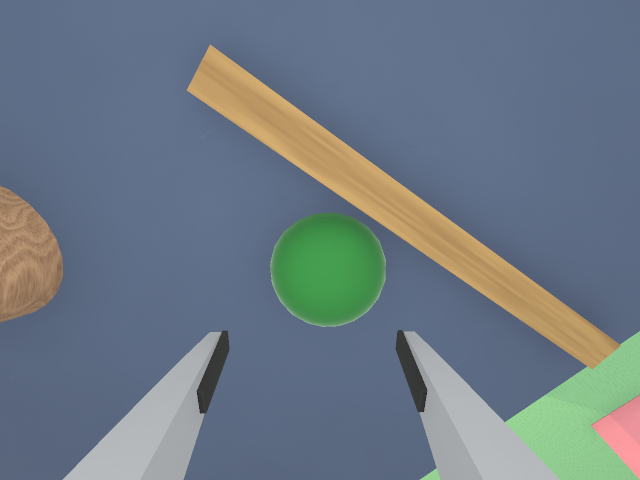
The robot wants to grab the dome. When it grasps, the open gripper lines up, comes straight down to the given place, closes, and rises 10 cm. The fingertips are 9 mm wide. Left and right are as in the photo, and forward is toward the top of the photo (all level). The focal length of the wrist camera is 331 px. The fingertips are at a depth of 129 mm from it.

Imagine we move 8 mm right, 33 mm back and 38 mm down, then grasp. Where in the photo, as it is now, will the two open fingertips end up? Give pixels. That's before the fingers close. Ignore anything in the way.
(266, 346) and (388, 346)

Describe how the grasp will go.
The fingers miss it, and close on air.
